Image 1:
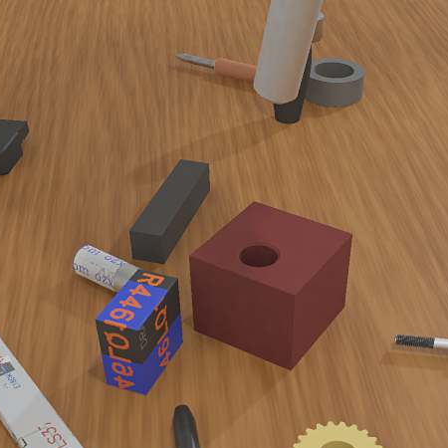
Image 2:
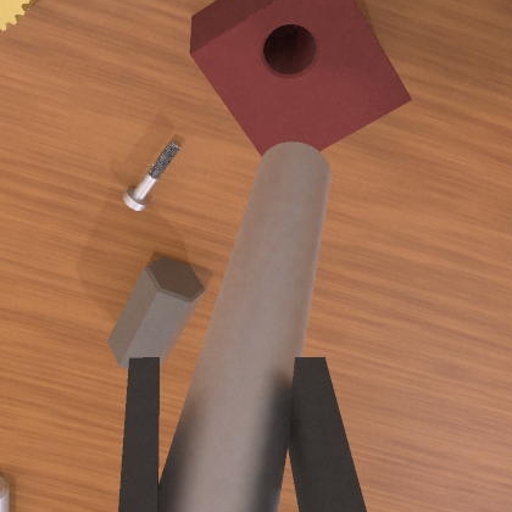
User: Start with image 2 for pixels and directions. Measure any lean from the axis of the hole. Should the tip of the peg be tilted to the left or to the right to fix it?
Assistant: The tip should be tilted to the left.

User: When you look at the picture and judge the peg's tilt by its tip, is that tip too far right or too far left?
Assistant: The tip is too far right.

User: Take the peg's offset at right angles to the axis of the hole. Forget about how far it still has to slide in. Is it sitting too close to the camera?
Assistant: No

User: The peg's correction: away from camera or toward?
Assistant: Toward the camera.

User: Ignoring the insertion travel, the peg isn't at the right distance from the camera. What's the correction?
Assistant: Bring it closer to the camera.

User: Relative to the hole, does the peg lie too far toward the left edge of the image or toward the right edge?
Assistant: It lies too far toward the left edge.

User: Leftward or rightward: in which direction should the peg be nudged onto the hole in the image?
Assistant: Rightward

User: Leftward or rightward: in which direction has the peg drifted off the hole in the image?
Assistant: Leftward
